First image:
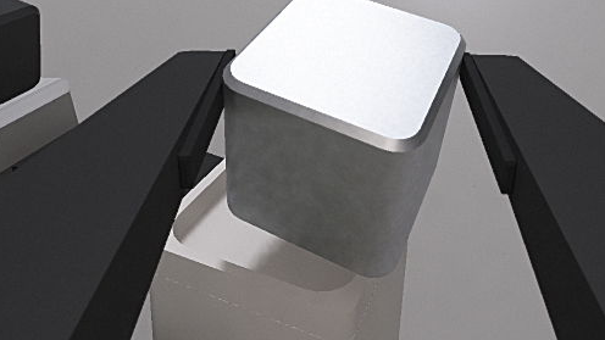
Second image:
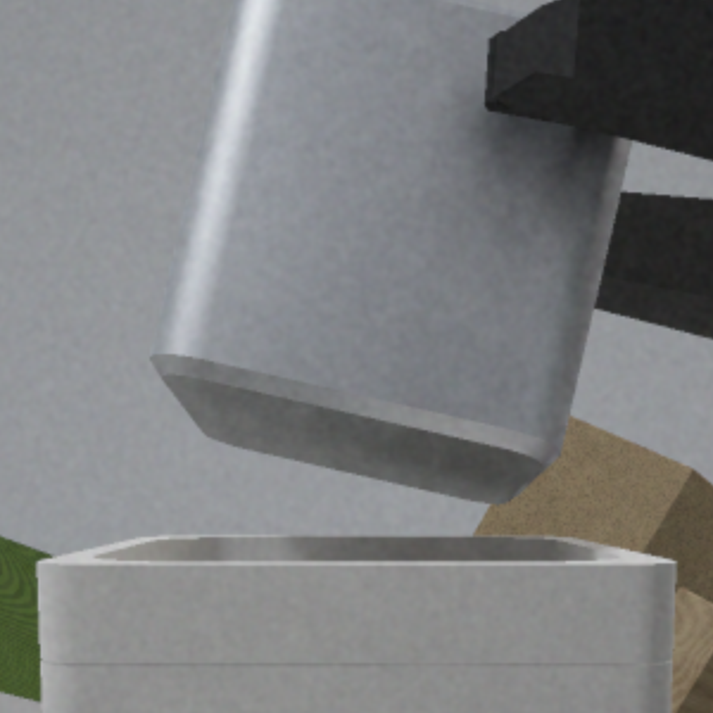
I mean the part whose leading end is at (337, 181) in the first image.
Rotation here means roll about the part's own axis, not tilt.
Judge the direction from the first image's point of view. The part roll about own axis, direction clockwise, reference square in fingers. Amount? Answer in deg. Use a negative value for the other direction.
23
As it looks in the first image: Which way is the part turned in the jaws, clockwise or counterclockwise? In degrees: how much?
Clockwise, 23°
